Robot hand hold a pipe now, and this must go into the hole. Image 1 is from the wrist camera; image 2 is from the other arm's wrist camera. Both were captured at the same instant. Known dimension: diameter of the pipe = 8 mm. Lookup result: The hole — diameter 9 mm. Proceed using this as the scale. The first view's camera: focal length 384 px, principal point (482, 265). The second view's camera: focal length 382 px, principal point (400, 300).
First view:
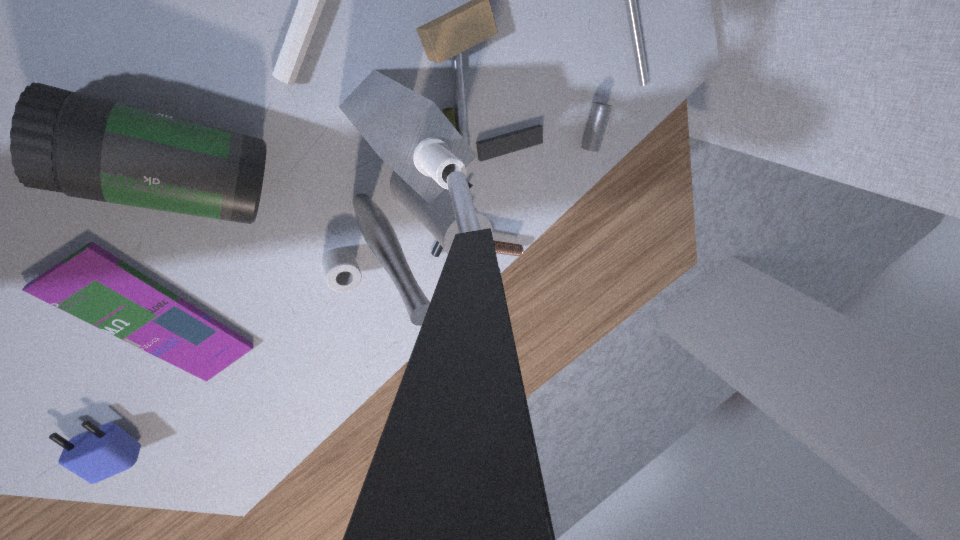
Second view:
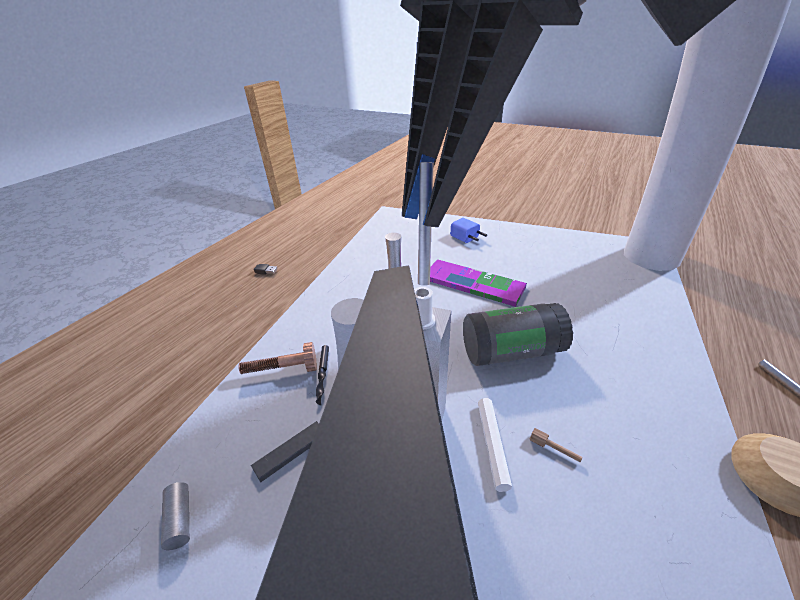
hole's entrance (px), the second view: (422, 292)
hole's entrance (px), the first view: (451, 174)
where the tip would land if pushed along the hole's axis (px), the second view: (423, 292)
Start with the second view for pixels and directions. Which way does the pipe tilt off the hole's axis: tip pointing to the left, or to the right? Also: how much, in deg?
1.3° left
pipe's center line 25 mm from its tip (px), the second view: (424, 245)
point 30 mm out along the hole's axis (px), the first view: (483, 201)
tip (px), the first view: (456, 179)
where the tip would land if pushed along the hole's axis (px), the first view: (449, 173)
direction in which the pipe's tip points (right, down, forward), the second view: [-0.01, 0.96, 0.30]
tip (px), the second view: (423, 283)
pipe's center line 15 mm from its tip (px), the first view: (462, 203)
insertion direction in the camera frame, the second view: [0.04, 0.79, 0.62]
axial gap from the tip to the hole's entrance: 7 mm
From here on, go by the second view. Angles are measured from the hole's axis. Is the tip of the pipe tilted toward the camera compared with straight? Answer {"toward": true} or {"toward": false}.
{"toward": true}
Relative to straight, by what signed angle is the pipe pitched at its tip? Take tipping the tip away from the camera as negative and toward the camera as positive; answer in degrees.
+21.1°
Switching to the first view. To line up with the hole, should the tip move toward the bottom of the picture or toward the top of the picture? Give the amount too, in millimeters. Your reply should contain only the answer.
0 mm
